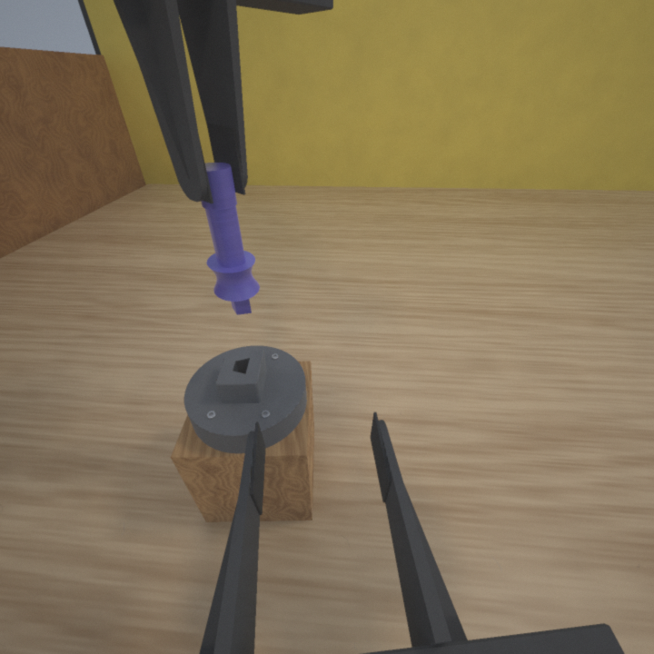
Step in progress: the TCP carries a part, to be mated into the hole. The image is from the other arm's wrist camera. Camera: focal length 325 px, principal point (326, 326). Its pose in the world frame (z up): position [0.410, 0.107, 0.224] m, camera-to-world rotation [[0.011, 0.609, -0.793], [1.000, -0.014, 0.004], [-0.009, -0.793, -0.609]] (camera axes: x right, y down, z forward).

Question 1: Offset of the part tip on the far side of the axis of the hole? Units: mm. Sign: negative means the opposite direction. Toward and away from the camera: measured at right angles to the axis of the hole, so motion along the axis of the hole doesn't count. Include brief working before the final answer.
Tip at (241, 309), hole at (240, 365)
Gap along the axis ≈ 29.1 mm
Pushed straight in, it lands at (250, 354)
Its miss has a component of 9.3 px away from the camera
Scale that way ≈ 1.25 px/mm
Offset = 9.3 / 1.25 = 7.4 mm
Final answer: 7.4
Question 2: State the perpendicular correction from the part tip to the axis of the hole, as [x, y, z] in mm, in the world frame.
[8.9, -3.3, 0.0]
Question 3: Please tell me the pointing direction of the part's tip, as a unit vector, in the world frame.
[0.00, 0.00, -1.00]
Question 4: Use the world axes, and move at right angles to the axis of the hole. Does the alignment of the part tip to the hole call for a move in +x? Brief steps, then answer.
Move right ≈ -6.0 mm, along [-0.32, 0.95, 0.00]
Move away from the camera ≈ -7.4 mm, along [-0.95, -0.32, 0.00]
x: -6.0 × -0.32 + -7.4 × -0.95 = 9.0 mm
Final answer: yes
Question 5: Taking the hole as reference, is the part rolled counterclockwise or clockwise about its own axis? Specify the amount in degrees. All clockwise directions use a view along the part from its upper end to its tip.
30° counterclockwise
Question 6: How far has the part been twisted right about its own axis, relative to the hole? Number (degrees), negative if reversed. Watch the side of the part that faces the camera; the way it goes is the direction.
30
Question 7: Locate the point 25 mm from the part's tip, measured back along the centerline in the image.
(231, 262)
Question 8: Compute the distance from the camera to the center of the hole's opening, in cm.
17.6 cm
